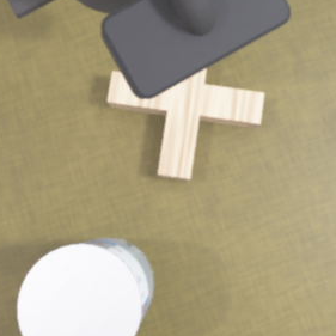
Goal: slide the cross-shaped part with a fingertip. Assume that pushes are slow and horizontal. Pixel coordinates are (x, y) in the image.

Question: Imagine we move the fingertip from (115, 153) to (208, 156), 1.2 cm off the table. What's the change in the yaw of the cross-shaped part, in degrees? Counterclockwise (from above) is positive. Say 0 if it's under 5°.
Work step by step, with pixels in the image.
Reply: In the image, it goes mostly right.
The center of mass is at (186, 100).
The push's line passes below the center of mass.
Pushing right, below the center of mass, turns it counterclockwise.
Answer: 37
